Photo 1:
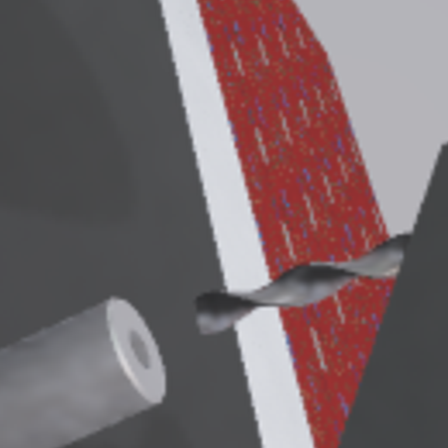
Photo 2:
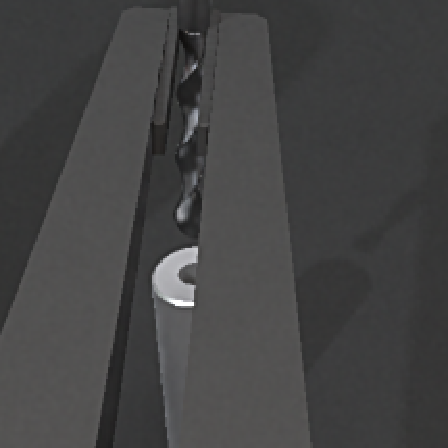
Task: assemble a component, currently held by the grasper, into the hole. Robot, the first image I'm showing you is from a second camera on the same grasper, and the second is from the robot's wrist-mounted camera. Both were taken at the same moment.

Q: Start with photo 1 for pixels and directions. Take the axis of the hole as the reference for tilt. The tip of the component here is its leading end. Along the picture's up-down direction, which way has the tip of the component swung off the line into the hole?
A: Upward
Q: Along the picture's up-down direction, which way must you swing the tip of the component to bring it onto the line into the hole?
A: Downward
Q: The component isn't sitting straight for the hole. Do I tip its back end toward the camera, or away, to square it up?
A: Away
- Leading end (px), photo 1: (200, 315)
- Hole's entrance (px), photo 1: (139, 348)
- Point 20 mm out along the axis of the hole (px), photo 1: (314, 269)
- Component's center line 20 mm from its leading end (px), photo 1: (384, 260)
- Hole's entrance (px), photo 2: (194, 273)
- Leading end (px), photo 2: (188, 229)
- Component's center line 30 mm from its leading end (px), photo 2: (193, 52)
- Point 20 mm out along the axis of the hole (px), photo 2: (184, 152)
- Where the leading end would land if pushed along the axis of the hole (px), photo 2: (191, 272)
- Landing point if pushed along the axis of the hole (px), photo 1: (138, 344)
